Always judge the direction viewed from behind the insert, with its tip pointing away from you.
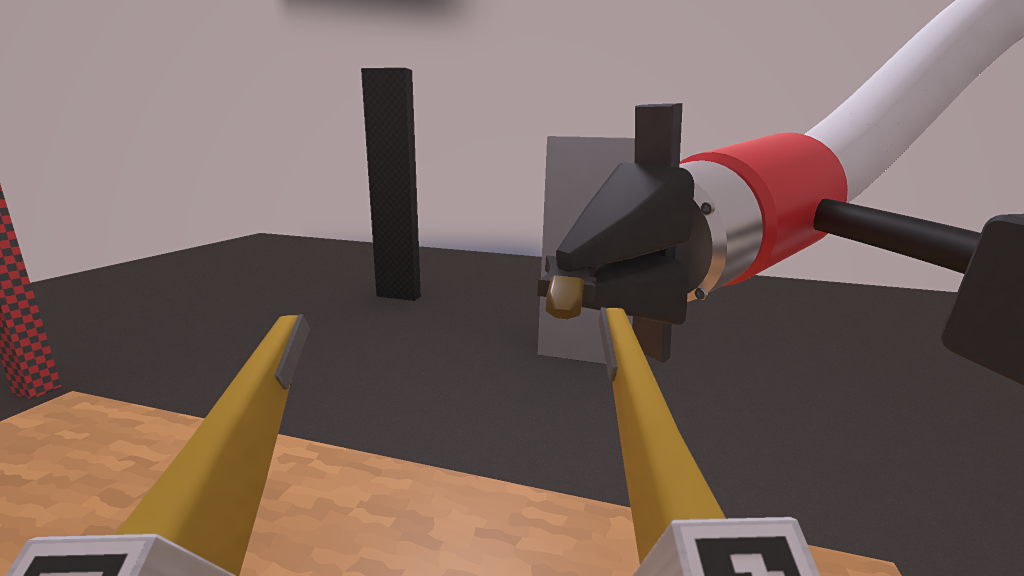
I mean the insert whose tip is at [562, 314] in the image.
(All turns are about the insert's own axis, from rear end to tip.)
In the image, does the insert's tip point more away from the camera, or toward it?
Toward
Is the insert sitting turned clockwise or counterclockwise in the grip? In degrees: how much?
Counterclockwise, 8 deg
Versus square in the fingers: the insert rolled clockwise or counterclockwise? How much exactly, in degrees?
Counterclockwise, 8 deg
